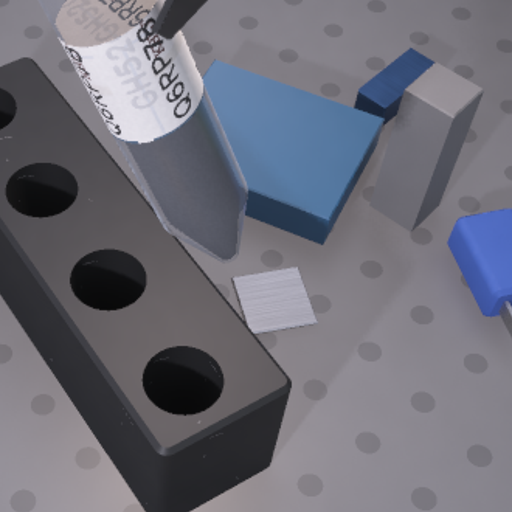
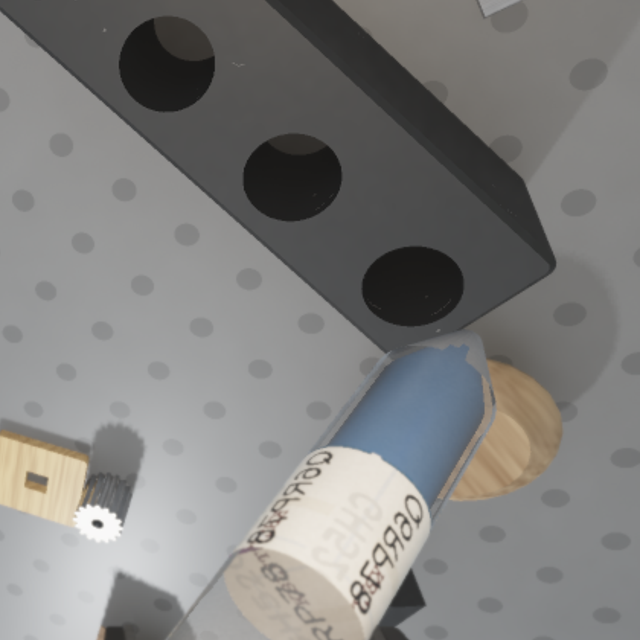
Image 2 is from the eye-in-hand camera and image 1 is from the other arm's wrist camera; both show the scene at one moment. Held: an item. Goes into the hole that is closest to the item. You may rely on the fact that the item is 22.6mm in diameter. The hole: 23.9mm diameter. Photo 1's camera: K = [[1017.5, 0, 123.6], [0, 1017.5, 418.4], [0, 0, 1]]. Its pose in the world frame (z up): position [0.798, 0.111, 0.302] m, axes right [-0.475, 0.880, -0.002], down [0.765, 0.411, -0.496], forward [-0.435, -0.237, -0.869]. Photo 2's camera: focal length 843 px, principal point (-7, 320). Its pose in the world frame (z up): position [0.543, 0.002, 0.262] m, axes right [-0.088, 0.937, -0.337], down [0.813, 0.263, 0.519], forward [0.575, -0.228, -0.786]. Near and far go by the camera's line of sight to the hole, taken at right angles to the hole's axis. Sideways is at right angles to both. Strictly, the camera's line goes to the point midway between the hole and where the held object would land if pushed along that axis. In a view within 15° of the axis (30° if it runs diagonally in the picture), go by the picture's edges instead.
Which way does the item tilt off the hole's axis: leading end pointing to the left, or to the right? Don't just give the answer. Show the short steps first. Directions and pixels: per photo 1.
Leading end at (228, 254)
50 mm back along its center line: (159, 113)
If it were straight, that would be at (248, 106)
The difference has a component of 88.4 px to the left
At about 4.59 px/mm, that's 88.4 / 4.59 = 19.3 mm
Its back end leans asin(19.3 / 50) = 23° that way, so its leading end points to the right
Answer: right
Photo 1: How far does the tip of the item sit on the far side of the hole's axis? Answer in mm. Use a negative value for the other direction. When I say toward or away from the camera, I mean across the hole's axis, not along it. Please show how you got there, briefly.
Photo 1: leading end at (228, 254), hole at (183, 380)
Photo 2: leading end at (467, 341), hole at (411, 287)
Let g be the gap along the axis, d the offset away from photo 1's camera, and s the offset to the right in photo 1
s ≈ 8.4 mm
In photo 1 it looks 33.4 mm out along the axis: 0.53 g + 0.85 d - 0.02 s = 33.4
In photo 2 it looks 12.2 mm out along the axis: 0.49 g - 0.87 d + 0.05 s = 12.2
Solving: g = 44.7 mm, d = 11.6 mm
Answer: +11.6
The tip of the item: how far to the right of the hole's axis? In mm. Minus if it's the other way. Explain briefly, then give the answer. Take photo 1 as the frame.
Leading end at (228, 254), hole at (183, 380)
Gap along the axis ≈ 44.6 mm
Pushed straight in, it lands at (215, 349)
Its miss has a component of 28.7 px to the right
Scale that way ≈ 3.41 px/mm
Offset = 28.7 / 3.41 = 8.4 mm
Answer: +8.4
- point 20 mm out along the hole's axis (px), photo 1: (186, 341)
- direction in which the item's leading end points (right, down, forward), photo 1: [0.38, 0.50, 0.78]
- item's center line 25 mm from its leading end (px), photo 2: (422, 409)
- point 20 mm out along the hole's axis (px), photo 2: (416, 328)
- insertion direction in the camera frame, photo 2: [0.34, -0.52, 0.79]
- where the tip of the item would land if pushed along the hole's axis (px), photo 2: (448, 244)
